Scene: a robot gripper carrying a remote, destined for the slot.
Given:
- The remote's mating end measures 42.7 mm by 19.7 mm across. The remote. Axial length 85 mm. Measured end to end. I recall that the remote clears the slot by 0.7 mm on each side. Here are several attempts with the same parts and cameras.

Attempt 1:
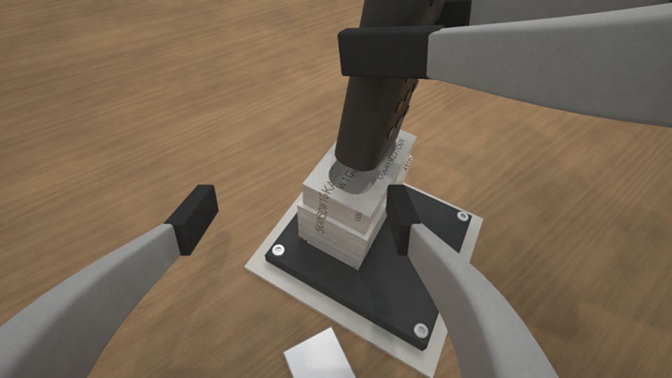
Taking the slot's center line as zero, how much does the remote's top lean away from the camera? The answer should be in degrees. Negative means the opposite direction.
11
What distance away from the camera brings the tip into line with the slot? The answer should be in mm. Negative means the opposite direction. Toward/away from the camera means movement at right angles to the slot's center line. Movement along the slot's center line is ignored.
-2
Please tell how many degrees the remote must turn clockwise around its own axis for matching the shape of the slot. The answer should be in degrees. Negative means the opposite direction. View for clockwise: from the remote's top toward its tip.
1
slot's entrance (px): (363,158)
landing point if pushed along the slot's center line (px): (365,154)
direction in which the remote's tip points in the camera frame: [-0.16, 0.71, 0.68]

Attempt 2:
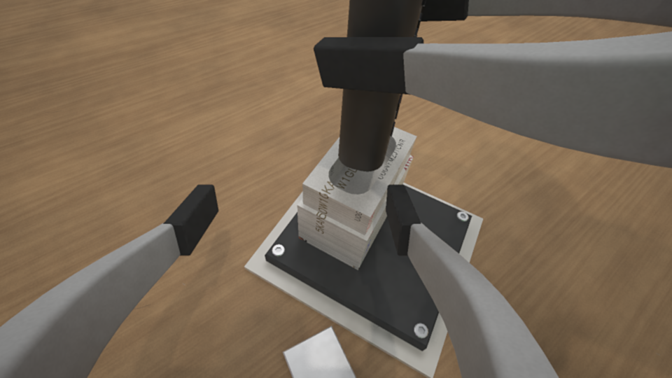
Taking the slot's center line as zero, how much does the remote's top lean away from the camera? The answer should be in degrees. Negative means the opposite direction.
1
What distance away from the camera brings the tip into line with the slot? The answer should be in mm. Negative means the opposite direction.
-2
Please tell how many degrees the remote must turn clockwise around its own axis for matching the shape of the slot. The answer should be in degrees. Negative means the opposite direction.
13
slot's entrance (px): (363,158)
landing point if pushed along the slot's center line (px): (364,154)
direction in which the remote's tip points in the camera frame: [-0.05, 0.61, 0.79]

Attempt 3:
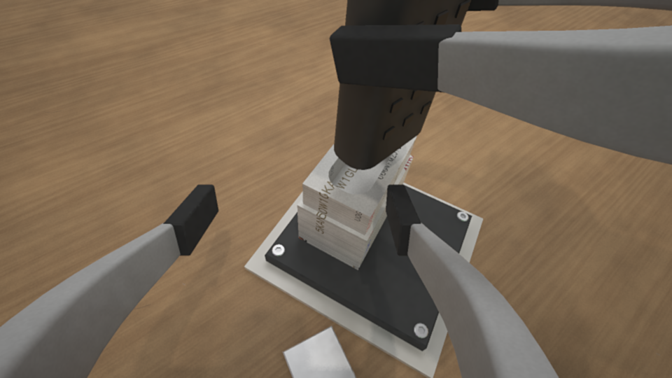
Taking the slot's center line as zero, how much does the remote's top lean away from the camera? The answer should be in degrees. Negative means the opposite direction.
0
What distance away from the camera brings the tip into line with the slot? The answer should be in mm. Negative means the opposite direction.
5
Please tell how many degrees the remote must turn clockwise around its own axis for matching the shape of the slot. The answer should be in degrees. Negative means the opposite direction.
-18
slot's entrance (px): (363,158)
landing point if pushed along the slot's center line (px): (371,168)
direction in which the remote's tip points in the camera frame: [-0.07, 0.59, 0.80]

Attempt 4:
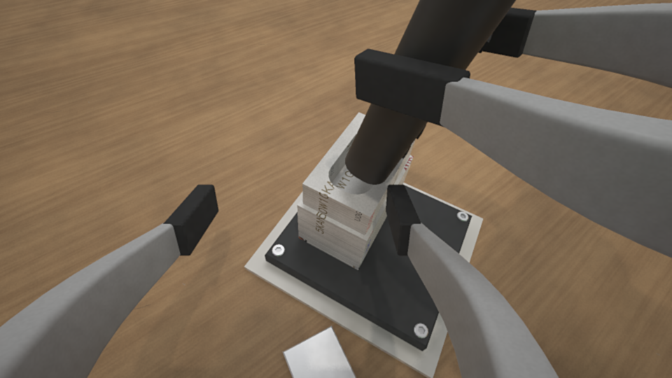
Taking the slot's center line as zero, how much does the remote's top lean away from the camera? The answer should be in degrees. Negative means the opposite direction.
-3
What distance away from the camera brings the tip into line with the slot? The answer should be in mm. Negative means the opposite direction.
1
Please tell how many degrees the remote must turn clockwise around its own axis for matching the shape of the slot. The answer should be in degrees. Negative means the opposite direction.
2
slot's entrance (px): (363,158)
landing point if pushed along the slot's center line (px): (374,162)
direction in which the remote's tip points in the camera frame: [-0.25, 0.50, 0.83]

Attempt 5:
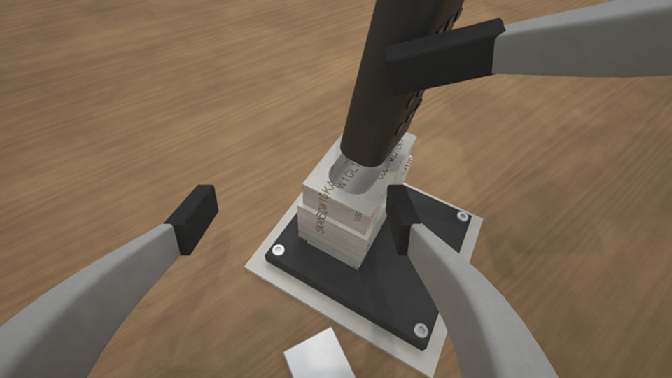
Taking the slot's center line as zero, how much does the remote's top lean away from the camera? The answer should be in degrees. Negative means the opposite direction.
5
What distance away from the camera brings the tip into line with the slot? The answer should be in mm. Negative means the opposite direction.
-1
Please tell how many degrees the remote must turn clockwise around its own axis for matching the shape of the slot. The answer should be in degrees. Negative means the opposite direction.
-3
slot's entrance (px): (363,158)
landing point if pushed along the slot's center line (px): (370,157)
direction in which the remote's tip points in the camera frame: [-0.18, 0.64, 0.75]

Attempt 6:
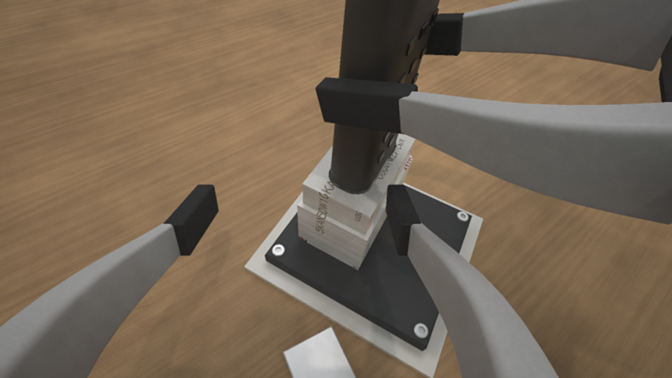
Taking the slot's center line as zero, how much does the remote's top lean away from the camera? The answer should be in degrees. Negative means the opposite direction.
0
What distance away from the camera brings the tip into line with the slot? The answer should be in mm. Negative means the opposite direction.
0
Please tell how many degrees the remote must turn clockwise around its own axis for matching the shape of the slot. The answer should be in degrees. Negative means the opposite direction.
0
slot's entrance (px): (363,158)
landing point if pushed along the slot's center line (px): (363,158)
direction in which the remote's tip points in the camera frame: [-0.07, 0.59, 0.80]
